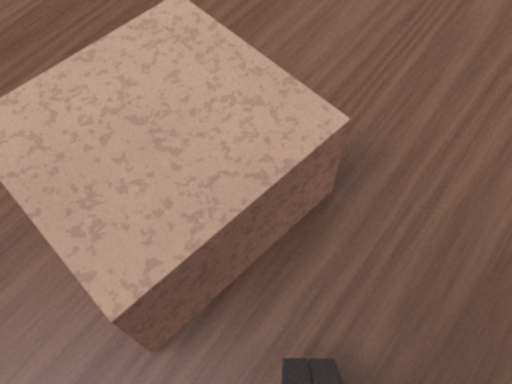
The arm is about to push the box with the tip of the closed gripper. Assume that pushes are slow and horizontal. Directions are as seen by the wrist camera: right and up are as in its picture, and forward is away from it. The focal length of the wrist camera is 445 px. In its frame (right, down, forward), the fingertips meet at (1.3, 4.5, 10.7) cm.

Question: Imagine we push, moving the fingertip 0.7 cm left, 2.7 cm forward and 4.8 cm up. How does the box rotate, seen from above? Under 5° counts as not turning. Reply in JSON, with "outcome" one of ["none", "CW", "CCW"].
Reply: {"outcome": "CCW"}
